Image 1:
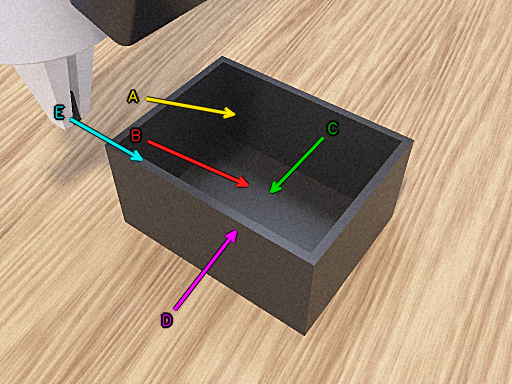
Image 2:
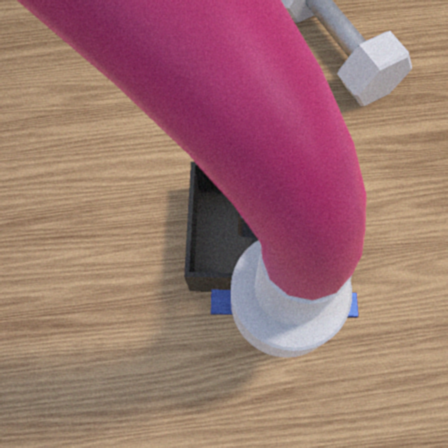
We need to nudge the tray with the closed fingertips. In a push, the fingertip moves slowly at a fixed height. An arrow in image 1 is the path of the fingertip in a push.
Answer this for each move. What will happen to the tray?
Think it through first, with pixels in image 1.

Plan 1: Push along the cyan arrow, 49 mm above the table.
Center of mass: (259, 191)
Path: (71, 119) to (140, 158)
Looking along the push, its line passes 36 mm right of the center of mass.
Pushing on the right turns it counterclockwise.
Answer: It slides, and turns counterclockwise by about 10° (seen from above).
